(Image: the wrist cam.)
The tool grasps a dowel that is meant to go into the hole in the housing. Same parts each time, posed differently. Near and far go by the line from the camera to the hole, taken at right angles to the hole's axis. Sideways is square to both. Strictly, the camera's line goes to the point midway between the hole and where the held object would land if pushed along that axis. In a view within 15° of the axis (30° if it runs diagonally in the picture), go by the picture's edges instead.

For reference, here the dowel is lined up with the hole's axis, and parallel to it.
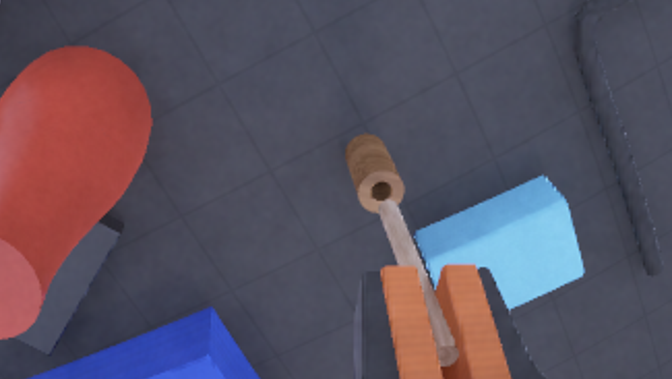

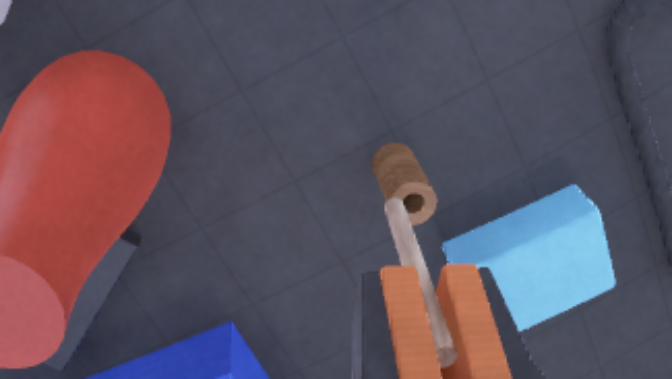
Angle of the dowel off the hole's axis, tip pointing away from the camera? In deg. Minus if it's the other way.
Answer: 0.0

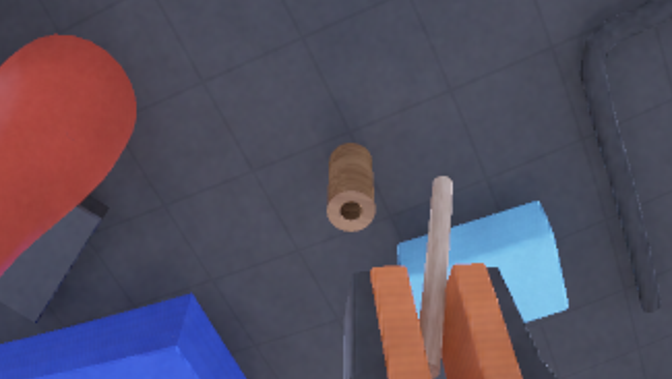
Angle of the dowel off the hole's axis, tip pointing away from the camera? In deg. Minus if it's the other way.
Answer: -4.4
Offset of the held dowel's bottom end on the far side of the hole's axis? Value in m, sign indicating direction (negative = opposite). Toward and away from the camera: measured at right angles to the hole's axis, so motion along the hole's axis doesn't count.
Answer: -0.0051

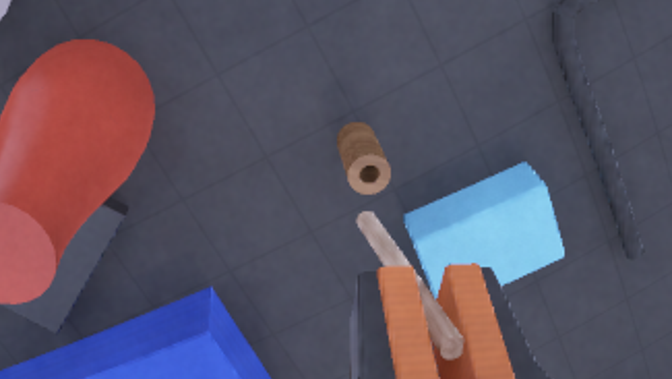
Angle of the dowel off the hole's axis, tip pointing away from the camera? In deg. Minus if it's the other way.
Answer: 1.7

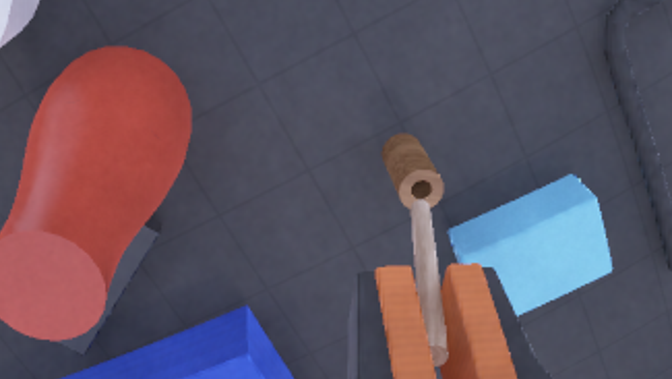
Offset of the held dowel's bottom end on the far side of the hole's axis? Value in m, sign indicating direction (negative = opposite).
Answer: -0.0017

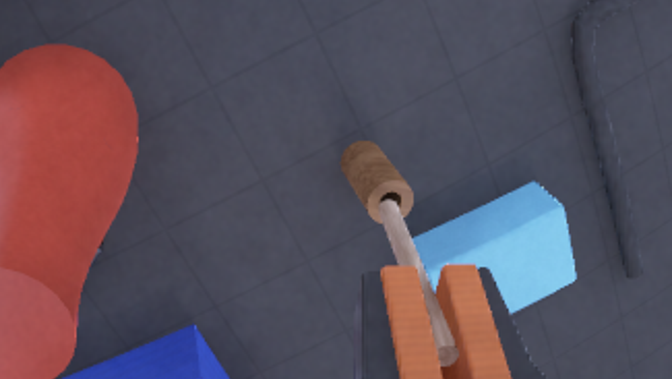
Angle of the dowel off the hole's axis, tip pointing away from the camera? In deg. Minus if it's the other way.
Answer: 4.7
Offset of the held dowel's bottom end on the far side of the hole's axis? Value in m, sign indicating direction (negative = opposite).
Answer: 0.0006

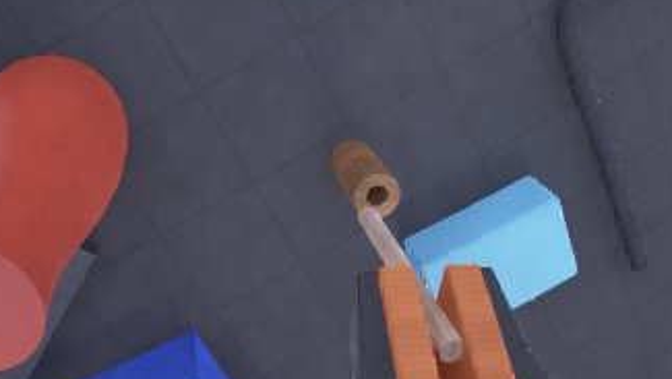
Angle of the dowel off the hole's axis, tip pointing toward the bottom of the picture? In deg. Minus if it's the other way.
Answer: 0.1
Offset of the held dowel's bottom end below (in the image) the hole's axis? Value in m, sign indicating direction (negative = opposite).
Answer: 0.0034

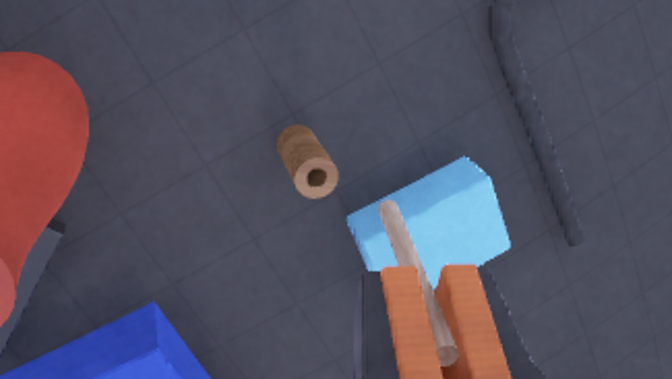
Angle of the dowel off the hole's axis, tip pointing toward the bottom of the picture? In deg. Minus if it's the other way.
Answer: -0.3
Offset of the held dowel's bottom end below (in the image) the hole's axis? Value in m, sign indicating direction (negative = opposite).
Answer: -0.0008
